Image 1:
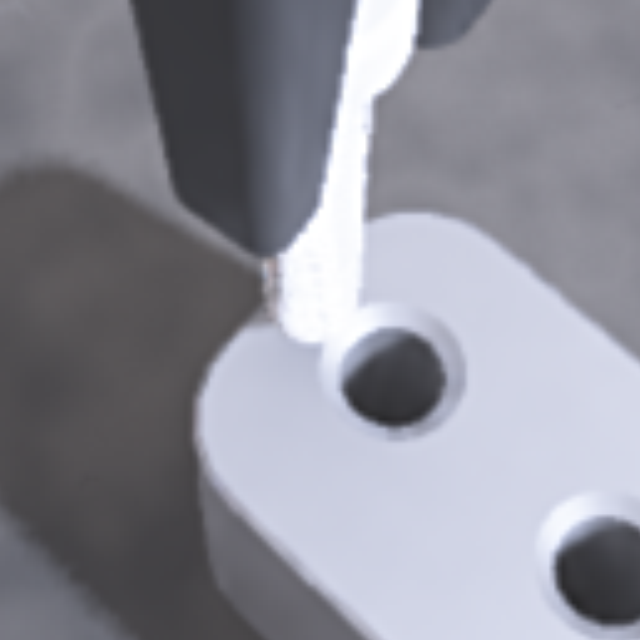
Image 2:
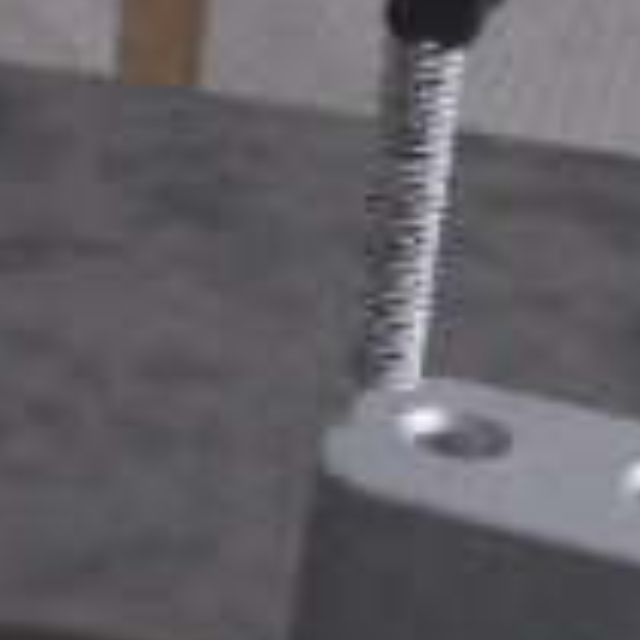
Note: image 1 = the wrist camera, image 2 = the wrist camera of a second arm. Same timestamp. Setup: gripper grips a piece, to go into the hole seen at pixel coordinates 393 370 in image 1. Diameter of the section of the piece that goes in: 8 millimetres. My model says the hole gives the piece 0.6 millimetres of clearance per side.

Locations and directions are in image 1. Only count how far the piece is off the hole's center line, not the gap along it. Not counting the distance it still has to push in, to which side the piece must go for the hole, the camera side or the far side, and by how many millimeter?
To the camera side, 3.6 mm.

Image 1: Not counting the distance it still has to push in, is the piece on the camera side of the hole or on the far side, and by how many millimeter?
On the far side, 3.6 mm.

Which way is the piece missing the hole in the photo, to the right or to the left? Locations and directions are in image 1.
It's missing it to the left.

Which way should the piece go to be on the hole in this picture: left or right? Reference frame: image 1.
right

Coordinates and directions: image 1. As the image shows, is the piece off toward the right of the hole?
No
